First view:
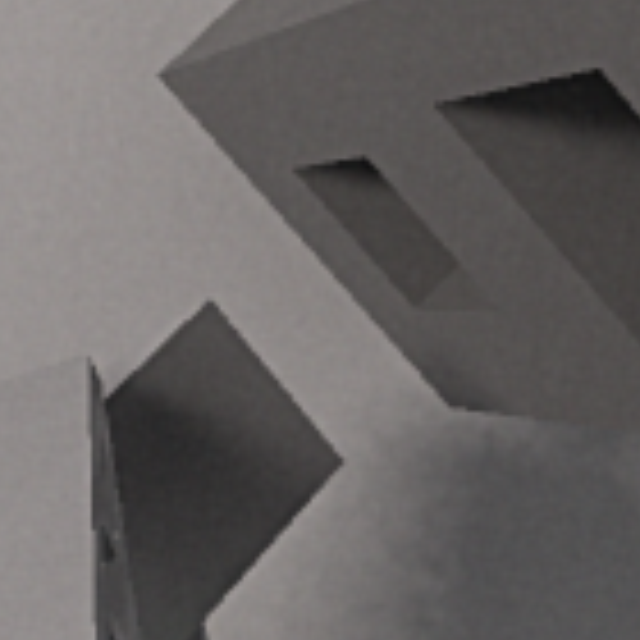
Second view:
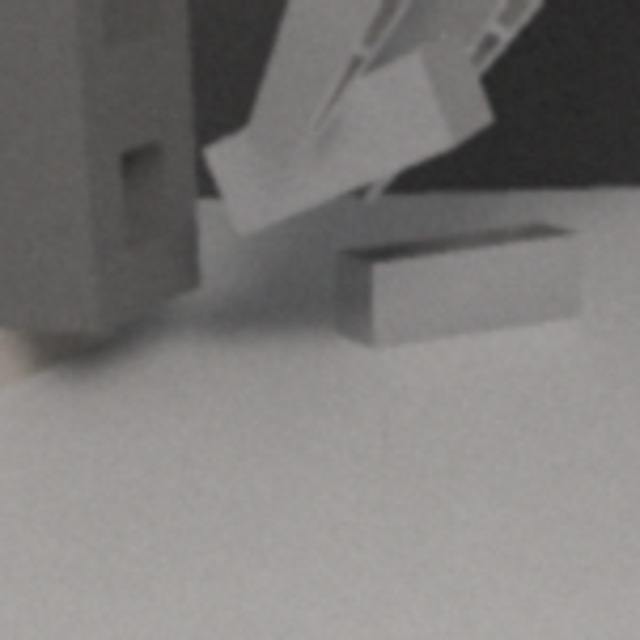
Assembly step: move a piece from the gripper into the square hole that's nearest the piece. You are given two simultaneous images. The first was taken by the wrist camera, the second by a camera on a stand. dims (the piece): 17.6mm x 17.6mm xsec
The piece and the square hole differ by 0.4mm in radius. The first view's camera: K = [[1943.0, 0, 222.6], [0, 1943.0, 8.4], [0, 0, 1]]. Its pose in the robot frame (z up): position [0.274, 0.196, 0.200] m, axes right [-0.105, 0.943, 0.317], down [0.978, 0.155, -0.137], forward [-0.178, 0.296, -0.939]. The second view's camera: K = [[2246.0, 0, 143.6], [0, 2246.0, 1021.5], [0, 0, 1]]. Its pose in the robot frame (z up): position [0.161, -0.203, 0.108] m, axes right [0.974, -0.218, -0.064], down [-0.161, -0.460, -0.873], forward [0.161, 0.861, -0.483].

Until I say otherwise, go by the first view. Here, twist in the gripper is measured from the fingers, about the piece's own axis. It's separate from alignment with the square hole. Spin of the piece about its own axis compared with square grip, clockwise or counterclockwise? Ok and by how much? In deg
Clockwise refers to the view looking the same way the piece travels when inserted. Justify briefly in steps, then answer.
Across its leading end, its midline runs from (160, 329) to (290, 486)
Square in the fingers, that would run from (191, 324) to (257, 488)
So it's rolled about 28° counterclockwise
=> counterclockwise, 28°
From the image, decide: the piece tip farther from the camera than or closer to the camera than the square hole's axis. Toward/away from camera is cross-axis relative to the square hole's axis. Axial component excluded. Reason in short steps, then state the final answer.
The first view: leading end at (225, 407), square hole at (392, 236)
The second view: leading end at (243, 181), square hole at (144, 194)
Let g be the gap along the axis, d the offset away from the first view's camera, and s the offset to the right in the first view
s ≈ -0.2 mm
In the first view it looks 20.7 mm out along the axis: 0.95 g + 0.31 d = 20.7
In the second view it looks -2.7 mm across the axis (down is positive): 0.9 d - 0.43 s = -2.7
Solving: g = 22.8 mm, d = -3.1 mm
=> closer
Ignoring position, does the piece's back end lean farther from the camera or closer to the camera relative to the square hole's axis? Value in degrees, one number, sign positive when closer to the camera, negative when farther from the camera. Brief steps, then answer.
If it were straight, the piece would be seen about 79° from end-on
It's seen about 57° from end-on
Its back end leans 79 - 57 = 22° closer to the camera, so its leading end points farther from the camera
=> 22
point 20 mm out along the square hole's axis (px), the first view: (243, 392)
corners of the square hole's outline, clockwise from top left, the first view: (291, 168), (366, 156), (501, 311), (415, 309)
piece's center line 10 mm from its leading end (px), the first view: (154, 481)
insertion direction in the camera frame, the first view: [0.69, -0.65, 0.33]
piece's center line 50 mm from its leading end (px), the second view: (456, 86)
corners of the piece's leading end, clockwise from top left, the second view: (203, 150), (246, 125), (281, 211), (239, 237)
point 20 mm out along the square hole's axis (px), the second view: (233, 195)
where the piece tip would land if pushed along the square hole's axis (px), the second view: (141, 179)
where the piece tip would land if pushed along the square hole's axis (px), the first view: (398, 228)
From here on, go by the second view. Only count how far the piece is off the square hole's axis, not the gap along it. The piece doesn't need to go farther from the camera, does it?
Yes, it does.
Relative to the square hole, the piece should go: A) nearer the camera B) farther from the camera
B
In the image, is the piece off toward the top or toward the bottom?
Top
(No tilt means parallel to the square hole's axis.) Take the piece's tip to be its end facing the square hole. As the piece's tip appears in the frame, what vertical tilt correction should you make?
Tip tilted up
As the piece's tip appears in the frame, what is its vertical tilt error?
Tip tilted down
